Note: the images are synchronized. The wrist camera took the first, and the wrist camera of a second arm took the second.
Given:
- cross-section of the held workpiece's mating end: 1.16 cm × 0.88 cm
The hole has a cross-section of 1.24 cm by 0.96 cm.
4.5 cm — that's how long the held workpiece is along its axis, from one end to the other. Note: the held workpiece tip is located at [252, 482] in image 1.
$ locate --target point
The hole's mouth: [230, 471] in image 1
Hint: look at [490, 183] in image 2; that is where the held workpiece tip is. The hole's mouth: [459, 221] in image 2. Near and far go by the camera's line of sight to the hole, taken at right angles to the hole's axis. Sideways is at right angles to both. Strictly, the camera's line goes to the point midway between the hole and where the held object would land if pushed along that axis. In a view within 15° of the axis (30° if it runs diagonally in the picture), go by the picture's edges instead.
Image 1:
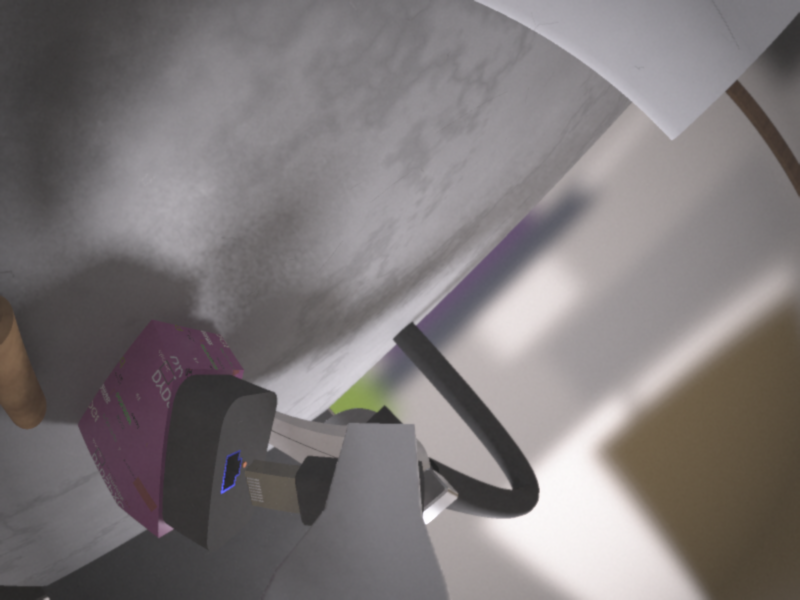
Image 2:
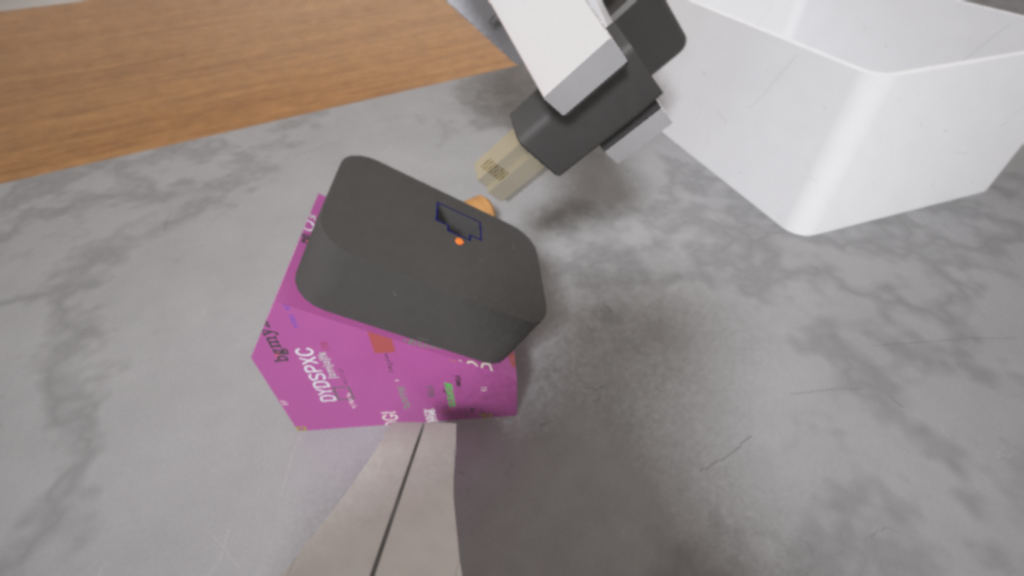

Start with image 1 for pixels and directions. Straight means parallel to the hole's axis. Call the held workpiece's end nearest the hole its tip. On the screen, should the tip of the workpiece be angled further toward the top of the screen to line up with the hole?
Yes

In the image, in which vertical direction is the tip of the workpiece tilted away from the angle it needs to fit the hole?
Down

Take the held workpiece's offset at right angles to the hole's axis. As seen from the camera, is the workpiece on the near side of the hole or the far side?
near

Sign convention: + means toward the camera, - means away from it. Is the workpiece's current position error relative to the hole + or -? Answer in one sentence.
The error is +.

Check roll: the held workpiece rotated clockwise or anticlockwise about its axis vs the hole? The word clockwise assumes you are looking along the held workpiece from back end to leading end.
Anticlockwise
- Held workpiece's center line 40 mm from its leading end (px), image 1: [400, 495]
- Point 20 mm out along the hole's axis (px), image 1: [289, 497]
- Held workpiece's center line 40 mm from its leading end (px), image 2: [618, 75]
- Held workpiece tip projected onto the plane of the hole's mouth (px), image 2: [471, 212]
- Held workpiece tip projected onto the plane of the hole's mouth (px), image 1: [221, 467]

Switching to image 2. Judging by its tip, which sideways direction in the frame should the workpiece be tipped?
Right

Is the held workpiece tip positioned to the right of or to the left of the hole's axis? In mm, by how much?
Right, 1.3 mm

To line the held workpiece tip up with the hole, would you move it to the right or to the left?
Left
